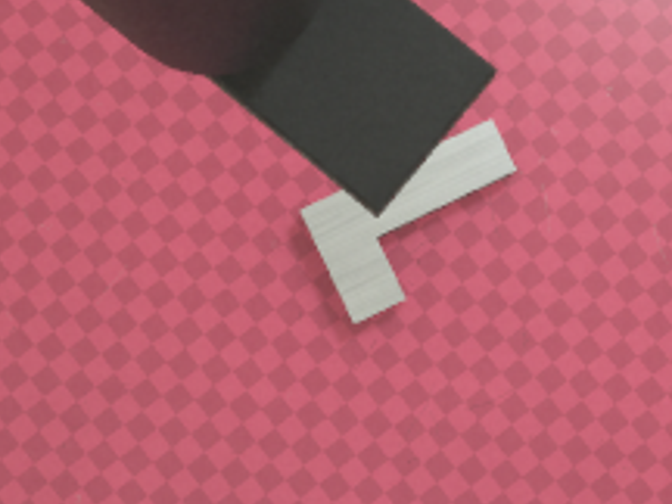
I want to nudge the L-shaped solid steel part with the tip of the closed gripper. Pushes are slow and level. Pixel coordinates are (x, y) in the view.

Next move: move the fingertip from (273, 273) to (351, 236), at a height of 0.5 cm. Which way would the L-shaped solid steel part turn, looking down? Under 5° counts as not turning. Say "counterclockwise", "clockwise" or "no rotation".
no rotation
